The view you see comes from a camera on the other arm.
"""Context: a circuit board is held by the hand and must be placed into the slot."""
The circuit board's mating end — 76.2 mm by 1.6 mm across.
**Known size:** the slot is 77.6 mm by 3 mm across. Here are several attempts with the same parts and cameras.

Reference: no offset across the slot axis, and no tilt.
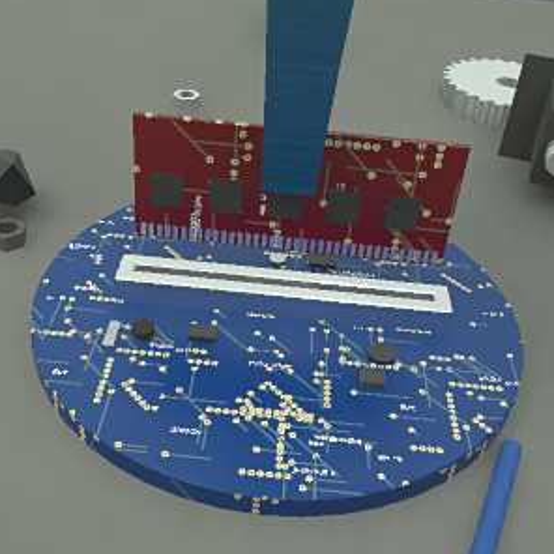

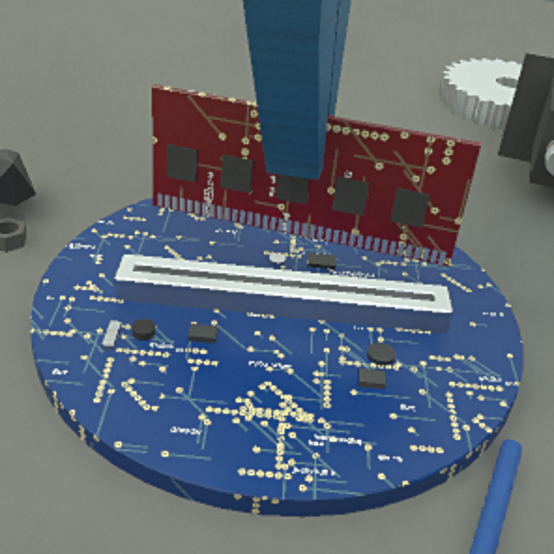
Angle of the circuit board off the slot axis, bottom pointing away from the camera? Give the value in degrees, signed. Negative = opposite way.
0
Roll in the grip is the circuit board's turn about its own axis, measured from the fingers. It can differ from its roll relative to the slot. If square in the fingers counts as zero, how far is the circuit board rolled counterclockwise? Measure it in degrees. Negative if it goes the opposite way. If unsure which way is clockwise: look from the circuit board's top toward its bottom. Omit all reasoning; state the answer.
0
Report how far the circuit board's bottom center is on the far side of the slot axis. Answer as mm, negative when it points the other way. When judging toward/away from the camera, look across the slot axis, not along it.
+3.1
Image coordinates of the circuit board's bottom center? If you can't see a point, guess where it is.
(296, 234)

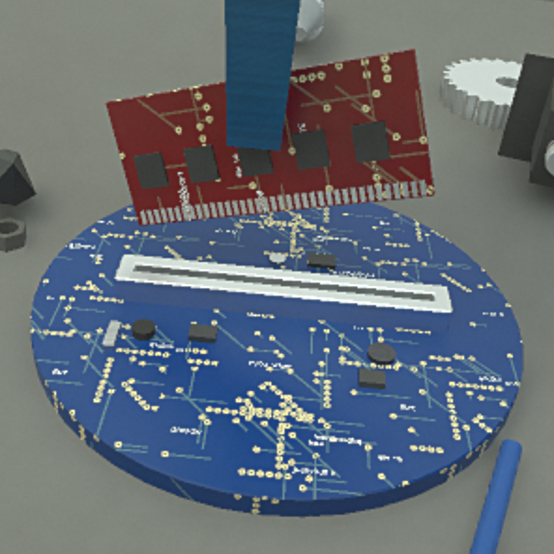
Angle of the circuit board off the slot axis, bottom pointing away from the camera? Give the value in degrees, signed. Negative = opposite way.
-14
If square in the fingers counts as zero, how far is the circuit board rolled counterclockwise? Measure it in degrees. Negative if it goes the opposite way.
-12
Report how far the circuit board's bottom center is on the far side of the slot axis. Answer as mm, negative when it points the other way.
+1.4
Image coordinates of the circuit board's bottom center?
(276, 211)

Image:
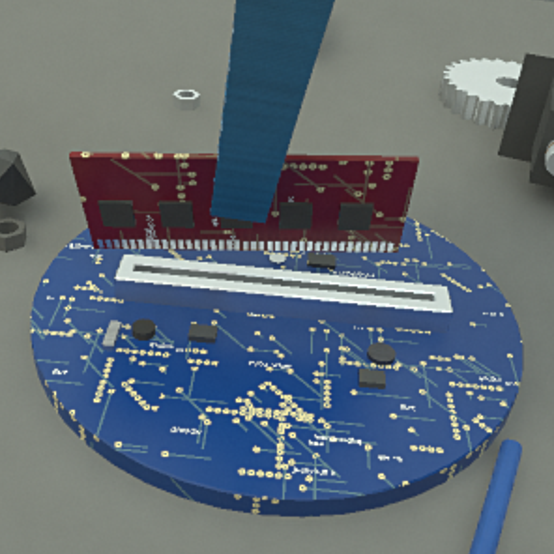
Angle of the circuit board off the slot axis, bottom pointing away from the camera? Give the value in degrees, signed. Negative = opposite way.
+18
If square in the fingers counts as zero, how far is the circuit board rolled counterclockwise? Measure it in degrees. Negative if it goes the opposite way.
-1
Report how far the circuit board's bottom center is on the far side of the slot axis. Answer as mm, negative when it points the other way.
+1.0
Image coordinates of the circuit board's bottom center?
(246, 248)

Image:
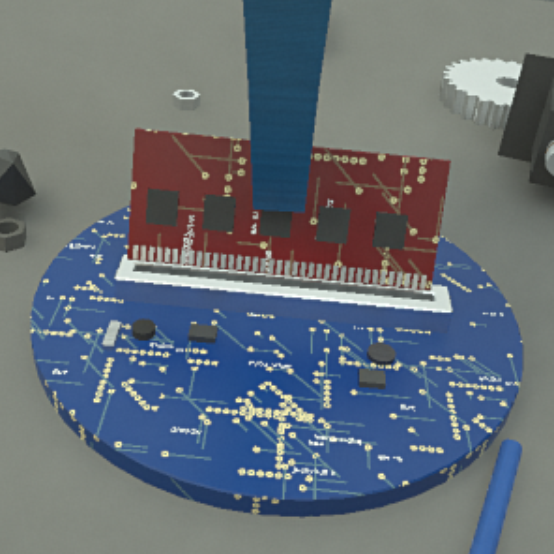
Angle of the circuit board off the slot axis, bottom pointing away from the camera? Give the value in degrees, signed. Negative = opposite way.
-21
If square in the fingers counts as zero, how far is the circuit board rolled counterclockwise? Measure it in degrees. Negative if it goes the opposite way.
0
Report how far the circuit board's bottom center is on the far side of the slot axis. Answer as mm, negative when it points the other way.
-2.7
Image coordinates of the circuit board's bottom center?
(278, 274)

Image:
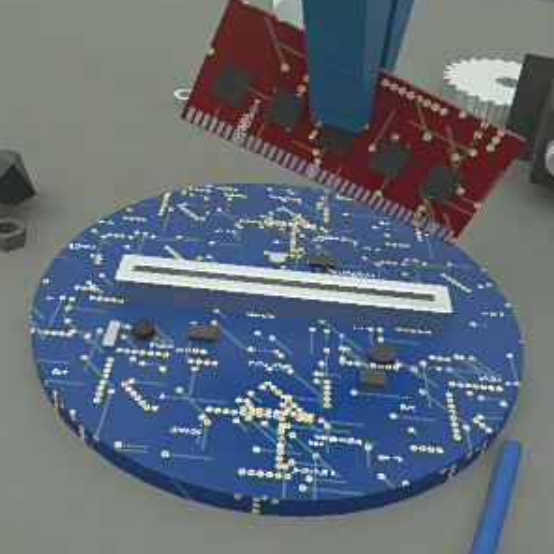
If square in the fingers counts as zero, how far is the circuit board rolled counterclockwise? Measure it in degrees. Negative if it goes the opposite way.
+17
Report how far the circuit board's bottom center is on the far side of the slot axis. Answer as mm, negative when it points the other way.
+12.0
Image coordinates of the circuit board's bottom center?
(319, 182)

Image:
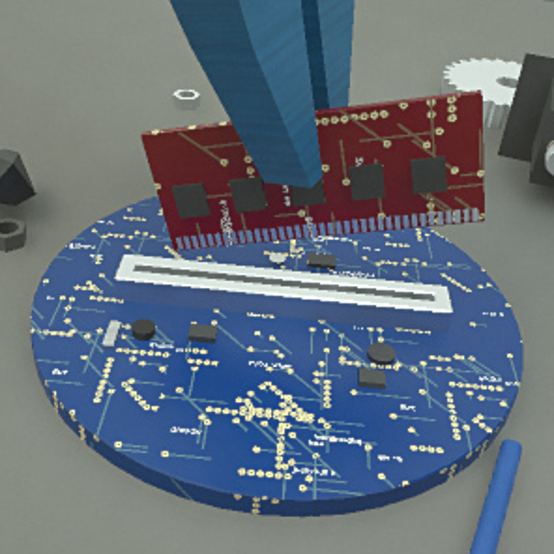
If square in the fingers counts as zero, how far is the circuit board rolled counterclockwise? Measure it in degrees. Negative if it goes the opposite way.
+25
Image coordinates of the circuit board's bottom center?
(324, 235)

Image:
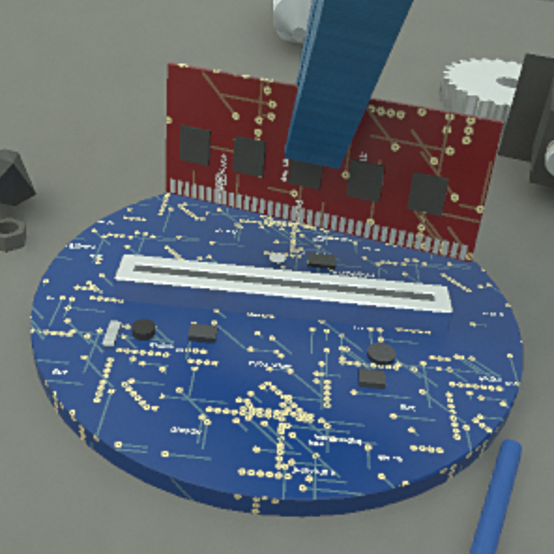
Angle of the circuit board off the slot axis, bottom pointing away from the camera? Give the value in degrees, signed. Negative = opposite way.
-6
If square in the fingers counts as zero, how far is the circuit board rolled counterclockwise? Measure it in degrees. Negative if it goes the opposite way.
-17
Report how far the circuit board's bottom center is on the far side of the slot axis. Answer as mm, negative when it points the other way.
-3.5
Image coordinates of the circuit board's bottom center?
(310, 224)
